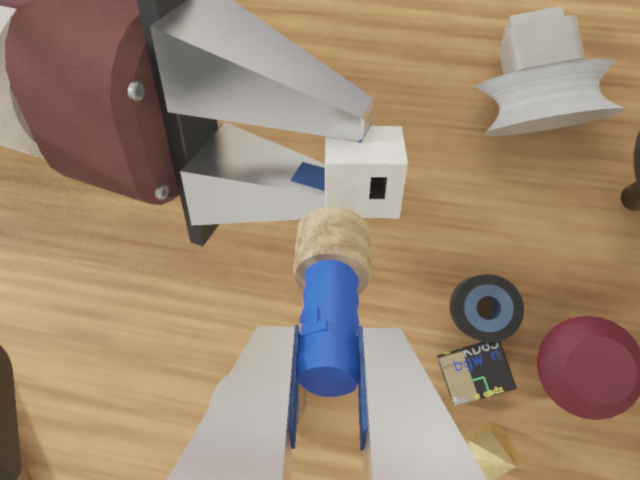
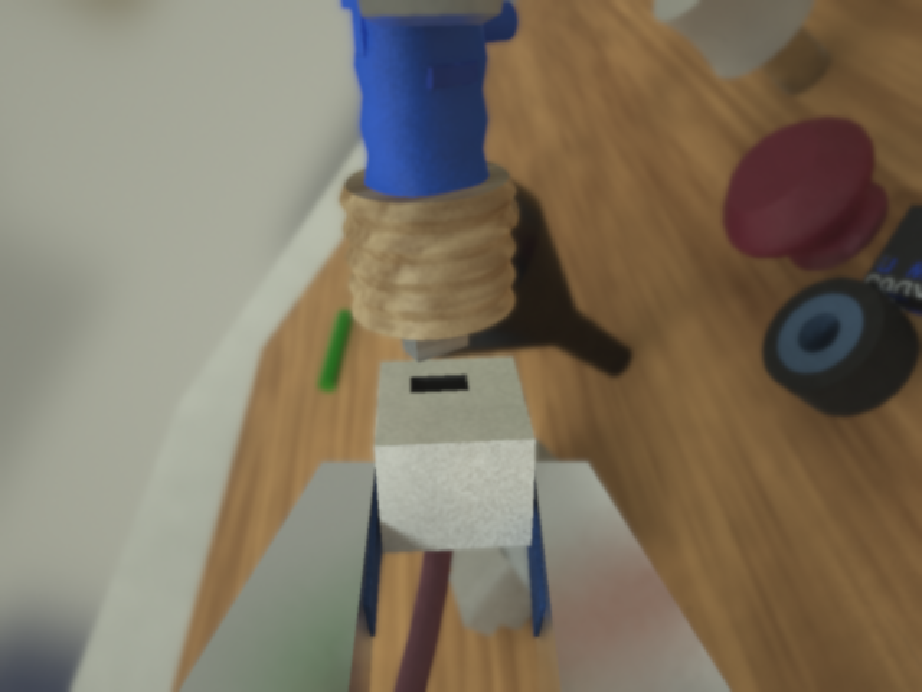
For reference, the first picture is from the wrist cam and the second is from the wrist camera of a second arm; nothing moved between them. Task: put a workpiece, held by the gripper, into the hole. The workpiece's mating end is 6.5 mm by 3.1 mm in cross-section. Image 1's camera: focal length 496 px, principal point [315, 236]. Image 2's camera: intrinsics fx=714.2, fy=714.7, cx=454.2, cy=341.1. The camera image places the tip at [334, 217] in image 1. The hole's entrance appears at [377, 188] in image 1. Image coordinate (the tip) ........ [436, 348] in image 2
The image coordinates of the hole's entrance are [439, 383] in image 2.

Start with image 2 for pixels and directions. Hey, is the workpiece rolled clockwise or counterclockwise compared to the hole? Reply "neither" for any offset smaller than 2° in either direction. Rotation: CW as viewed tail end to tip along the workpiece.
counterclockwise
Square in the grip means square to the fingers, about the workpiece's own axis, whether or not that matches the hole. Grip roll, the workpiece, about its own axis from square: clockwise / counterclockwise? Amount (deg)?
counterclockwise, 30°
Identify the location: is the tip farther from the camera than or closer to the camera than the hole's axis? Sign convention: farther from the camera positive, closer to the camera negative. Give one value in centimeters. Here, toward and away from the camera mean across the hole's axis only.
-1.10
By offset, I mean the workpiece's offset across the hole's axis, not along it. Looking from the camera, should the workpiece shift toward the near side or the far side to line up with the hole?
Far side
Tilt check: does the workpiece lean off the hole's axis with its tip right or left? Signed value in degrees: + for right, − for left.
1
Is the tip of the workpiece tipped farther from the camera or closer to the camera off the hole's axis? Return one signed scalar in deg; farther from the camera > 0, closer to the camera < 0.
2
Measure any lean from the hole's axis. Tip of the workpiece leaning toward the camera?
No
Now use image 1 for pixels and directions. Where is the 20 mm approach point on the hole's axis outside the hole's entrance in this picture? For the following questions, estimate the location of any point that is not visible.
[383, 246]
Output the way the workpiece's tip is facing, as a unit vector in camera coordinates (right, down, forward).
[0.06, -0.71, 0.70]
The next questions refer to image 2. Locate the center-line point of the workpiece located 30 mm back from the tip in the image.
[420, 56]
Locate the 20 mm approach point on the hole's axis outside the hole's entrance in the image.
[434, 236]
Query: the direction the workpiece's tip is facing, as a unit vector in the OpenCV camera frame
[0.03, 0.87, 0.49]
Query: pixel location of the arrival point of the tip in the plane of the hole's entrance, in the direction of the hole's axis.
[439, 431]
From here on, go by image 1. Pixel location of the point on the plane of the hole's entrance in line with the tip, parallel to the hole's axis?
[334, 187]
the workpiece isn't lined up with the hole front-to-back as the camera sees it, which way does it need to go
back, away from the camera
